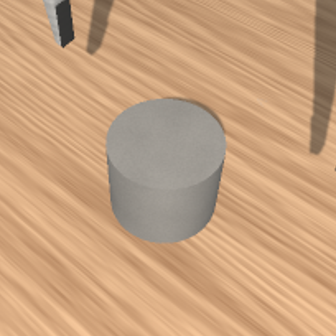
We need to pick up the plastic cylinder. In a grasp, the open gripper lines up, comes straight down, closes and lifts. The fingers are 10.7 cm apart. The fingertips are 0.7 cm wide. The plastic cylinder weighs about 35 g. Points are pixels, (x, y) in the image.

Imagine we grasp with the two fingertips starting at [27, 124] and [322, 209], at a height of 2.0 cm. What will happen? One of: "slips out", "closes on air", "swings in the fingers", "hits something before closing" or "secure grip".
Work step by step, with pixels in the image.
Way in: clear.
The fingers overlap it by 1.2 cm from their tips.
Width at the pads: 3.8 cm
Once gripped, the pads press on it head-on.
Weight: about 35 g
Center of mass: [164, 170], 0.1 cm horizontally from the middle of where it's gripped
The pads can hold that.
Answer: secure grip
